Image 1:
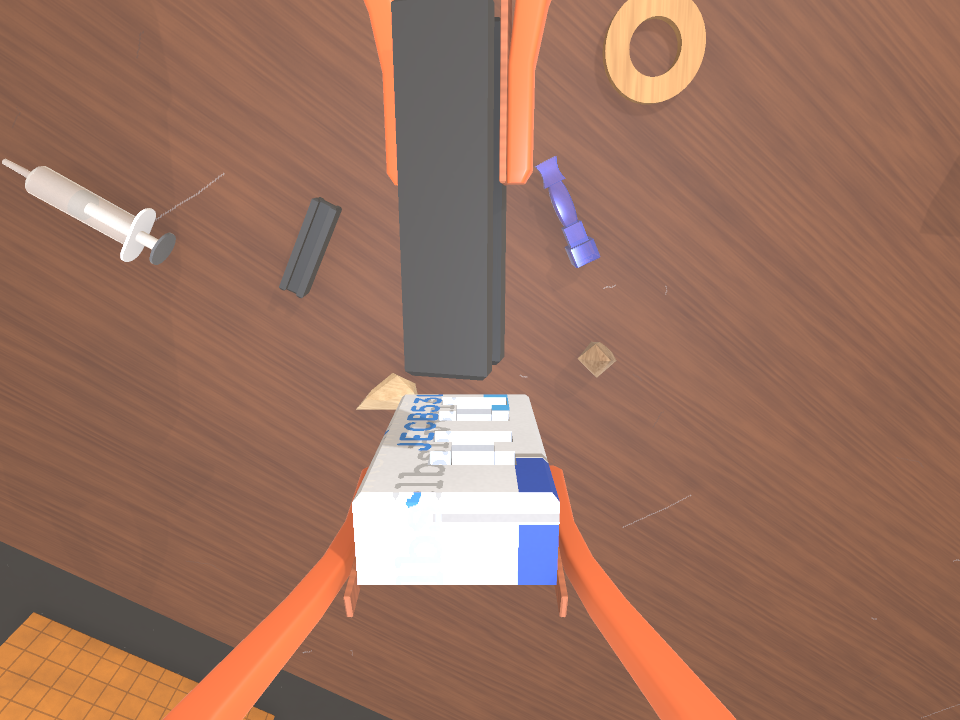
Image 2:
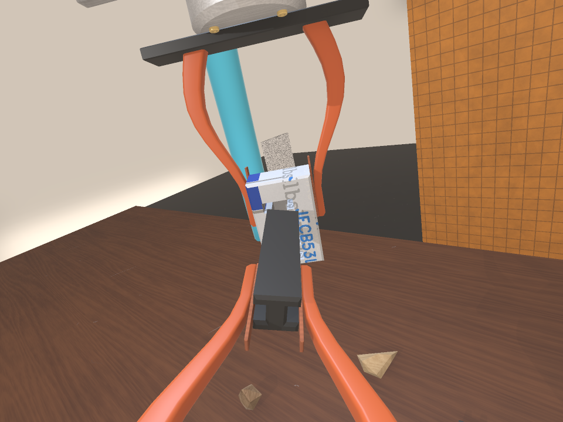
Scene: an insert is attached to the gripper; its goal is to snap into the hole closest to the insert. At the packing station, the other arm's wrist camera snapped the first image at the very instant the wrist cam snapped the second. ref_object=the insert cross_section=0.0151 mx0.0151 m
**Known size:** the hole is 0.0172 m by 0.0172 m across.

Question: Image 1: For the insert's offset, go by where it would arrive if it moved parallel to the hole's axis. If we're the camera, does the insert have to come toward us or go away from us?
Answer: away from us

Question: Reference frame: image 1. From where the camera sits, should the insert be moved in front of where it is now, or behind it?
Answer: behind

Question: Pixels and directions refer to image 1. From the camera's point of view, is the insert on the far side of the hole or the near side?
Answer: The near side

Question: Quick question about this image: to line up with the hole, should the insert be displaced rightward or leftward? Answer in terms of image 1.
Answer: It should be displaced rightward.

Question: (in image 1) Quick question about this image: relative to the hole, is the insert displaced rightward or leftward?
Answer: It's displaced leftward.

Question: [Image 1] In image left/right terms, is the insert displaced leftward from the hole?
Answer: Yes
